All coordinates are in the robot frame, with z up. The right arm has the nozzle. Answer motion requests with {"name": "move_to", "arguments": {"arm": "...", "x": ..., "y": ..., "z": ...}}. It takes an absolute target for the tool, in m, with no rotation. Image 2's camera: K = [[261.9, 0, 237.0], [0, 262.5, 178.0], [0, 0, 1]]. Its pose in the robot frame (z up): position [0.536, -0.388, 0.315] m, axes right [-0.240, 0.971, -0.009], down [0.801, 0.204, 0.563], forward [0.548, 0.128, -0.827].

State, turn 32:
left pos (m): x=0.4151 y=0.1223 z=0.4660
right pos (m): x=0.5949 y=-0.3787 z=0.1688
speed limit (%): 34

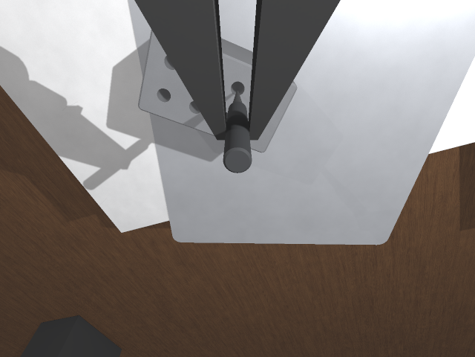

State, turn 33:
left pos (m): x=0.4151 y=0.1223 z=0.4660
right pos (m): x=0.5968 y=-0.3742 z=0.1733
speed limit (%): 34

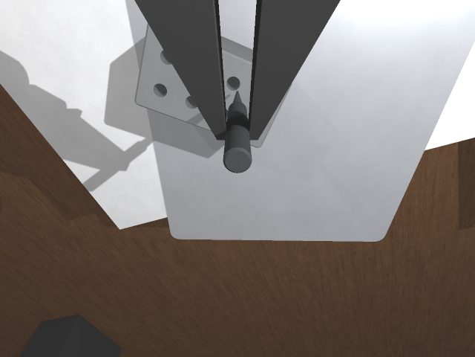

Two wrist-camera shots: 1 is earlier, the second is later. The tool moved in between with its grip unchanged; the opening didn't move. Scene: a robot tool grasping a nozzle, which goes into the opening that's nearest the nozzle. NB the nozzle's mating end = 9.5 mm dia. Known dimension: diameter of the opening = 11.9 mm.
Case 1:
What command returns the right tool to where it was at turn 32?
{"name": "move_to", "arguments": {"arm": "right", "x": 0.5949, "y": -0.3787, "z": 0.1688}}
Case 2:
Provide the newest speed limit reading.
34%
